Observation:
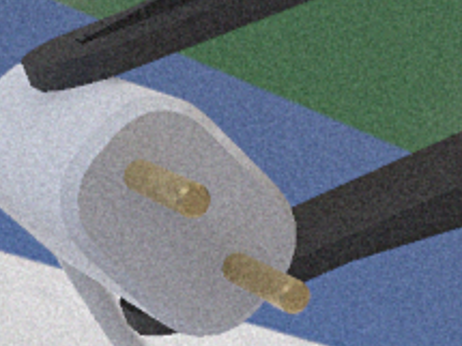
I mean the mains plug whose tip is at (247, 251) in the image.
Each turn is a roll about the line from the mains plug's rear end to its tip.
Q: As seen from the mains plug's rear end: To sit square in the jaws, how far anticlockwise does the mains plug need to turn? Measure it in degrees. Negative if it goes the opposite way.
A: 26
